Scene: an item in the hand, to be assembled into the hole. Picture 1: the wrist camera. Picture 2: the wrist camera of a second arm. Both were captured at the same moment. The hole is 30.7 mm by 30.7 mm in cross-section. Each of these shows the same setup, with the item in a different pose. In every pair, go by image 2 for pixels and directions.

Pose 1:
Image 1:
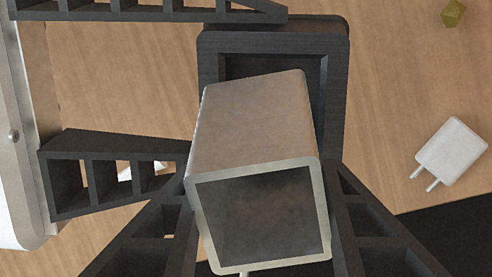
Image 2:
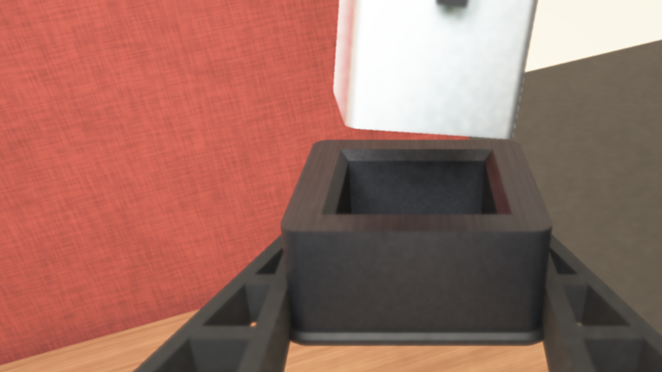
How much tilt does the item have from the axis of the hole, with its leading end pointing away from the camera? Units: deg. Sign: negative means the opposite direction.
-4
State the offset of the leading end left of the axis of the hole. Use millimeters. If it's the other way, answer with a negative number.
-0.1
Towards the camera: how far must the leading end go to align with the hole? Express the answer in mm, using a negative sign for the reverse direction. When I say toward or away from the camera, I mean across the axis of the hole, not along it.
-2.3
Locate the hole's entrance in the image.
(416, 178)
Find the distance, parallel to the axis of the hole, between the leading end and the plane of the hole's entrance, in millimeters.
14.5 mm

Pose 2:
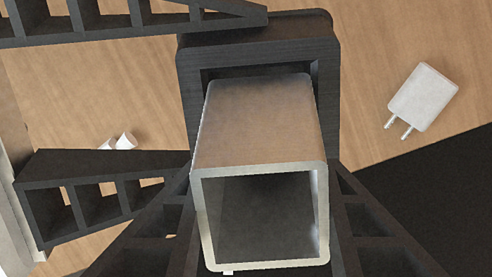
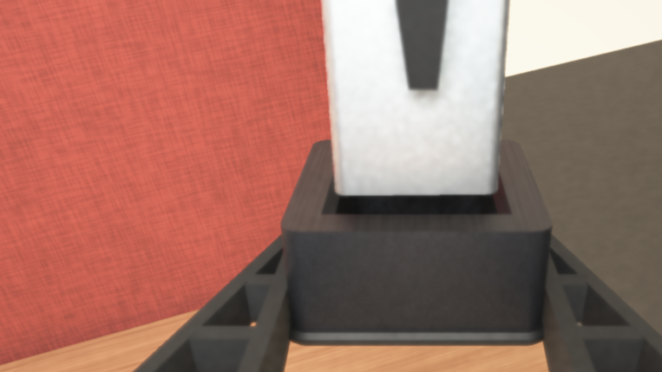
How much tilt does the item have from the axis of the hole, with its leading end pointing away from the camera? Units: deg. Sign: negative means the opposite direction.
3
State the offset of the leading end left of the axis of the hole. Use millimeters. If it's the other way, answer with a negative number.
0.2
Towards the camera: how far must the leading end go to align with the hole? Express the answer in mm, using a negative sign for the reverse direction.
-0.1
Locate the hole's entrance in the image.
(416, 178)
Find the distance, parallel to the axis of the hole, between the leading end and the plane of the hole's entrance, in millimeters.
3.7 mm

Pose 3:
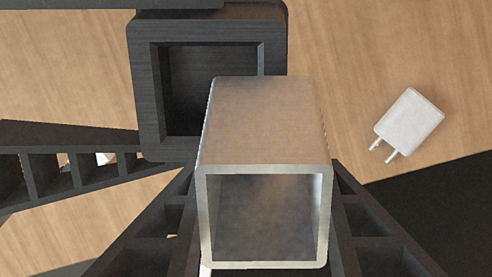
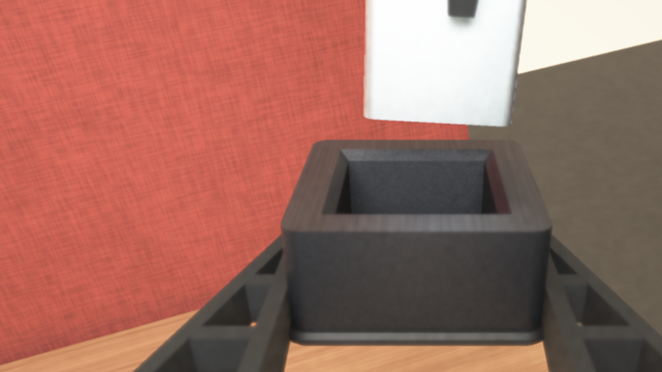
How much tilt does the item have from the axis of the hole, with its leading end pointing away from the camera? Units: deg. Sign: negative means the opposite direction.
0
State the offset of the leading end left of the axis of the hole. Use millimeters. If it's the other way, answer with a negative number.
-4.0
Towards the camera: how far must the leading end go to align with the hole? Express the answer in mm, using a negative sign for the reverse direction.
17.3
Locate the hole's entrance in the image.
(416, 178)
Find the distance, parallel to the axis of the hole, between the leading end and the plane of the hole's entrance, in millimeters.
10.9 mm

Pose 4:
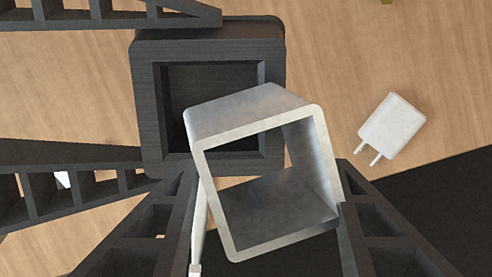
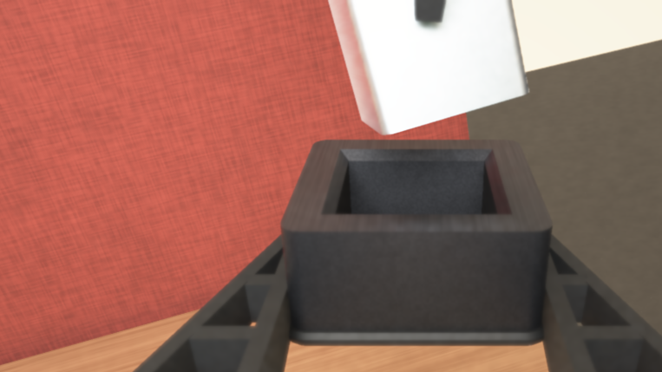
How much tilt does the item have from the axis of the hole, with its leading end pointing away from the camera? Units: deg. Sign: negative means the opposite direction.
-8
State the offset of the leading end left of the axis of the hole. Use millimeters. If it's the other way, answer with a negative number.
-4.5
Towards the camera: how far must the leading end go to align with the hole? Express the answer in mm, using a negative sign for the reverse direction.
10.1
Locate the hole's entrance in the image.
(416, 178)
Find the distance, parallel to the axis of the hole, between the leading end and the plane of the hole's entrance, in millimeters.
11.9 mm

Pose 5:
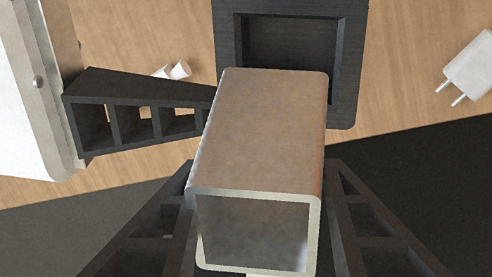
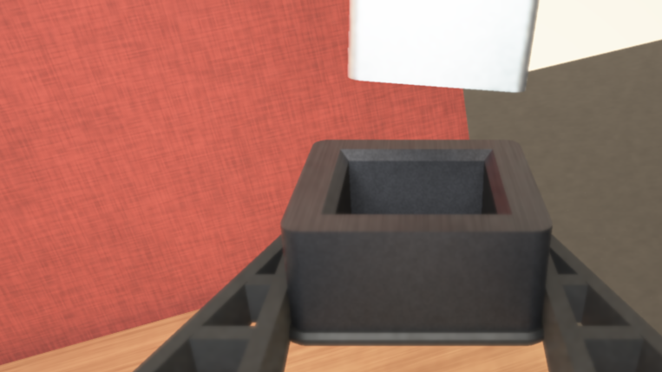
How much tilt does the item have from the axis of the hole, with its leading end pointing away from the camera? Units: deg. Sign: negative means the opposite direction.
0
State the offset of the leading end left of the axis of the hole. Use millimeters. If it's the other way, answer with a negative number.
-3.5
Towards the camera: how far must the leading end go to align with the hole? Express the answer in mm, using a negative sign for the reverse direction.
-1.5
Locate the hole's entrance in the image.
(416, 178)
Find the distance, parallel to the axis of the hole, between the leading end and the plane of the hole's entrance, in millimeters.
23.2 mm

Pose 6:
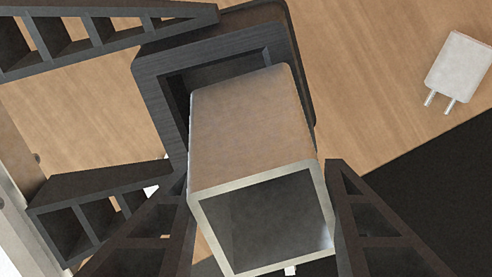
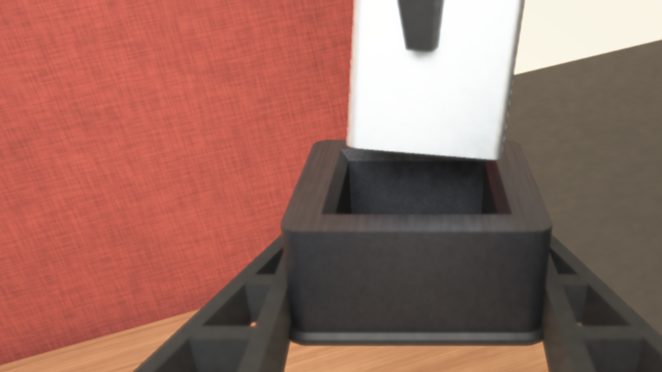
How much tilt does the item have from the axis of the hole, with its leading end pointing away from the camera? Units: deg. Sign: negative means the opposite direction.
-4
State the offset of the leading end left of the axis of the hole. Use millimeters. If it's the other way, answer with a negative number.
-1.2
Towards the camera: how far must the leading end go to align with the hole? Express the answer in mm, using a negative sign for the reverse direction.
8.0
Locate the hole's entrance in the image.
(416, 178)
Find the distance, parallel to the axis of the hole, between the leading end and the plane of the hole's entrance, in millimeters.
6.8 mm
